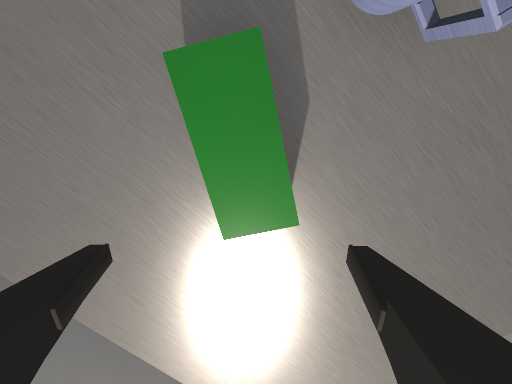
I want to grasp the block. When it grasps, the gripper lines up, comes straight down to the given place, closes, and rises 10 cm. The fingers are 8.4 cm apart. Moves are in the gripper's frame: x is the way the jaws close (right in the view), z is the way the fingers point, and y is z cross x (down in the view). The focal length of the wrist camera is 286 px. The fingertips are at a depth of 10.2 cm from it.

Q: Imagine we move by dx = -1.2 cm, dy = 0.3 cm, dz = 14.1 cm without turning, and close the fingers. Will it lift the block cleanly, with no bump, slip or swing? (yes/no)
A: no

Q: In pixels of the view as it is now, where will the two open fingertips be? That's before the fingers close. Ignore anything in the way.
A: [178, 151] and [281, 151]

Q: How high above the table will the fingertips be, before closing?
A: 3.6 cm

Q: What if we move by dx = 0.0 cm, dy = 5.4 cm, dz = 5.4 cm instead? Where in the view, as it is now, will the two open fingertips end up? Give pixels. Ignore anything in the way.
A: [170, 273] and [310, 274]

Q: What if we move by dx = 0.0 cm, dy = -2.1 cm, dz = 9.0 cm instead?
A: [172, 136] and [309, 136]

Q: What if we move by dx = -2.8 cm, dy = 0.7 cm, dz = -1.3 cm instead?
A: [11, 294] and [270, 296]

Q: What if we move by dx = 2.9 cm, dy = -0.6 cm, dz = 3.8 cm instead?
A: [207, 193] and [386, 194]
